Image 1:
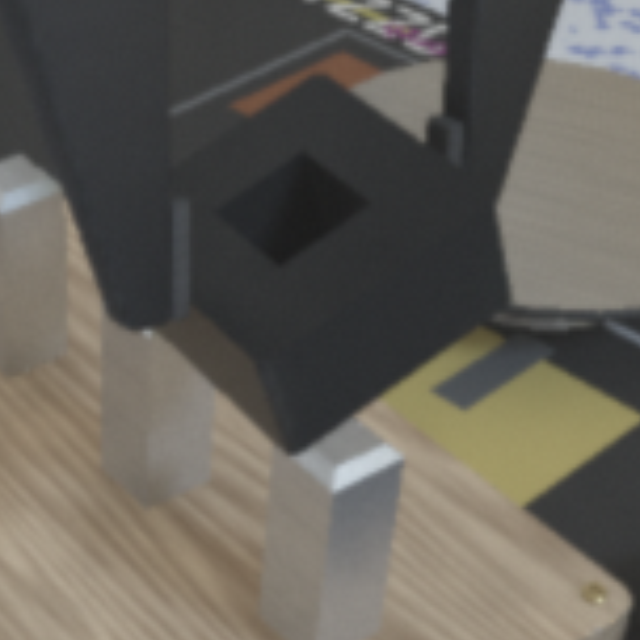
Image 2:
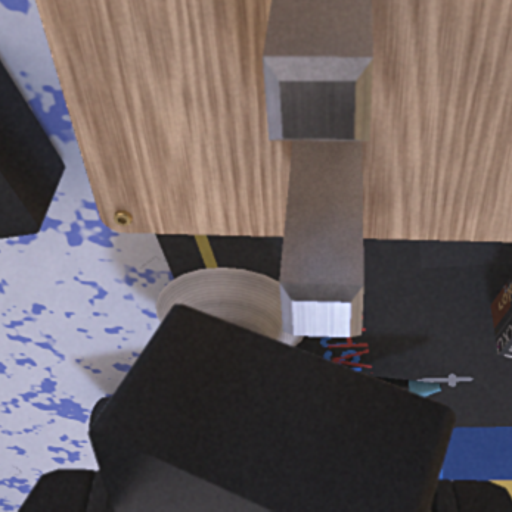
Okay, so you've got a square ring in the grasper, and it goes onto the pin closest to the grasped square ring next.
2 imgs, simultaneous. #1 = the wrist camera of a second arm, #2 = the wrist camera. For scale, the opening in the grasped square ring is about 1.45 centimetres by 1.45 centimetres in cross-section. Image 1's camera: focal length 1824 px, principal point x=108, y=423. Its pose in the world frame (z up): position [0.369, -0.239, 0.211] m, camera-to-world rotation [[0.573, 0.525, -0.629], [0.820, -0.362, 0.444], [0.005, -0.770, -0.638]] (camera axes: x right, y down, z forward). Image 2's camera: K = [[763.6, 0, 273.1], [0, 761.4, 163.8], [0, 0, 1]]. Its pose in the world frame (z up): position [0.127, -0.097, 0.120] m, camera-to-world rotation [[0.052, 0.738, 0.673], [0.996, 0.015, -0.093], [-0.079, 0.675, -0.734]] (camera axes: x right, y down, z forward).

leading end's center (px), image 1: x=320, y=307
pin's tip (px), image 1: x=339, y=438
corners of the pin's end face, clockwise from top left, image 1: x=293, y=433, x=343, y=410, x=385, y=443, x=336, y=468
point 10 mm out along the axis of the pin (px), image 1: x=346, y=382
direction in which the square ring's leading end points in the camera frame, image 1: [0.28, 0.61, 0.74]
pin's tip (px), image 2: x=321, y=319
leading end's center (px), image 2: x=301, y=427
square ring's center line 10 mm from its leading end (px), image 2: x=271, y=494
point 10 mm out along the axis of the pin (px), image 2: x=319, y=374
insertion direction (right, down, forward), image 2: [0.08, -0.67, 0.73]
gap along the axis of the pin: 21 mm
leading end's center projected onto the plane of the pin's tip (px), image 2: x=308, y=302
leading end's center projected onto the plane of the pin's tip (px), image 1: x=308, y=427

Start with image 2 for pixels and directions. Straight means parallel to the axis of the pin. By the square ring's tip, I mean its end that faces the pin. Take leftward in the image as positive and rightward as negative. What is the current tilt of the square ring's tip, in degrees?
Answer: -20°

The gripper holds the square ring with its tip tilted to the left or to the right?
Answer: The tip is tilted to the right.

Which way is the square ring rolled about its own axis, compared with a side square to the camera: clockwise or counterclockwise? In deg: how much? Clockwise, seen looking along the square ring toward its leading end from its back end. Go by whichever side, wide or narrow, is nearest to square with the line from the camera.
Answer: 10° counterclockwise

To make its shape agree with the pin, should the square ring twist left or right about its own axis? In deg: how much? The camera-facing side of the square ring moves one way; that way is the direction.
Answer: 4° left

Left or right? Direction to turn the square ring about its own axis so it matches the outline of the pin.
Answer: left

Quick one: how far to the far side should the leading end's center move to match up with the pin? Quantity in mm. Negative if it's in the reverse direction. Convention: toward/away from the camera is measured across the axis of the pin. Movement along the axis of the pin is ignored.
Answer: 4

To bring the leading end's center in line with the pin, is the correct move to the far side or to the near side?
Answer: far side
